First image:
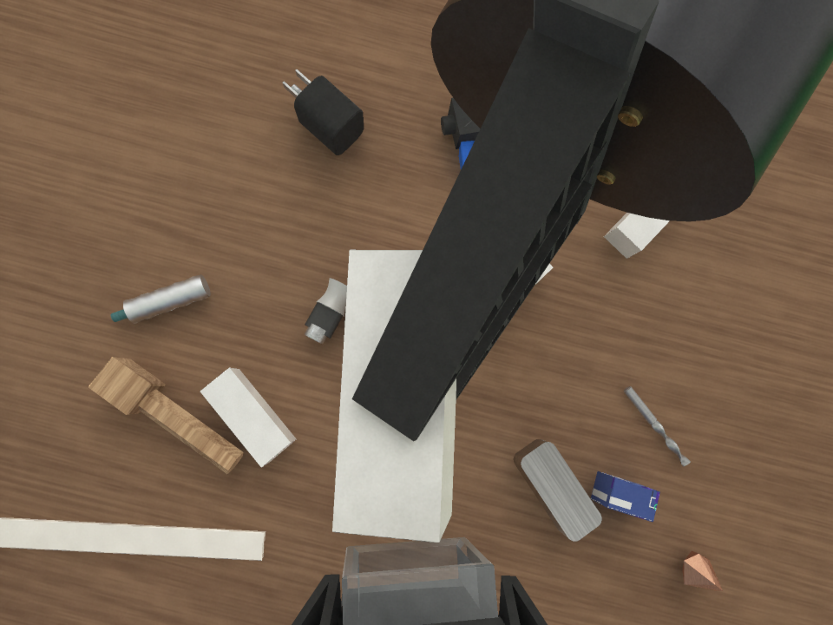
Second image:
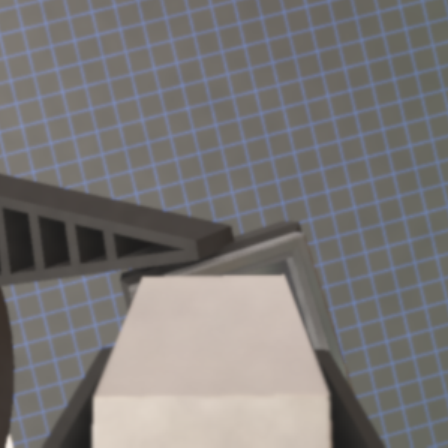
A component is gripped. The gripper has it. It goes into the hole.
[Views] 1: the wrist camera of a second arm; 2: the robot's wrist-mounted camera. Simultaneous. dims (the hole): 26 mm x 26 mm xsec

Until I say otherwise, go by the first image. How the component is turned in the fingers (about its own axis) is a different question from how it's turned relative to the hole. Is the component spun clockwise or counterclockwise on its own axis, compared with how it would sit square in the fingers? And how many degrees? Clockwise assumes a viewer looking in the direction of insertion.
counterclockwise, 1 degree
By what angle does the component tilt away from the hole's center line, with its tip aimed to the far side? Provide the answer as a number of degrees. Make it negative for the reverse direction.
6
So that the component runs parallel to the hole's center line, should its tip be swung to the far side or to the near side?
near side
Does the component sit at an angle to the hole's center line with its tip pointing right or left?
left
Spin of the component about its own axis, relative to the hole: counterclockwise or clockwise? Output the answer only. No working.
clockwise
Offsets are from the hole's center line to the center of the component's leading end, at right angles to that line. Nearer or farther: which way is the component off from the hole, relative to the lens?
Nearer
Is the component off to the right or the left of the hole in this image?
The left
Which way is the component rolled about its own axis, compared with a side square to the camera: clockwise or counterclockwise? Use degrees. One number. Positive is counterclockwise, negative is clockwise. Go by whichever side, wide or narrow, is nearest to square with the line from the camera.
-11
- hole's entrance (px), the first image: (412, 554)
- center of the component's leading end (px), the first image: (396, 523)
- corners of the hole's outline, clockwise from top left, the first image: (358, 547), (456, 539), (475, 561), (357, 571)
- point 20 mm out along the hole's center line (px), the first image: (407, 468)
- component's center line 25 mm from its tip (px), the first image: (401, 415)
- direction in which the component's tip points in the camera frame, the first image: [-0.04, 0.99, -0.12]
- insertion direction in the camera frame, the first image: [0.06, 0.97, -0.22]
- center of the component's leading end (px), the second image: (214, 351)
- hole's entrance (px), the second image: (246, 358)
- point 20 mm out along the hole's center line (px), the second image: (261, 377)
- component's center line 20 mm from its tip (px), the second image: (214, 390)
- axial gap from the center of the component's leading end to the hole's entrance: 8.0 mm
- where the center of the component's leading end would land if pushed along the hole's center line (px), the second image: (210, 345)
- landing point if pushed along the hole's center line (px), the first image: (398, 560)
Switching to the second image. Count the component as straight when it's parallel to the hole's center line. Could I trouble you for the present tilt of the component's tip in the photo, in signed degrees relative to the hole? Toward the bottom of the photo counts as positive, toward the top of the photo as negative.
-7°
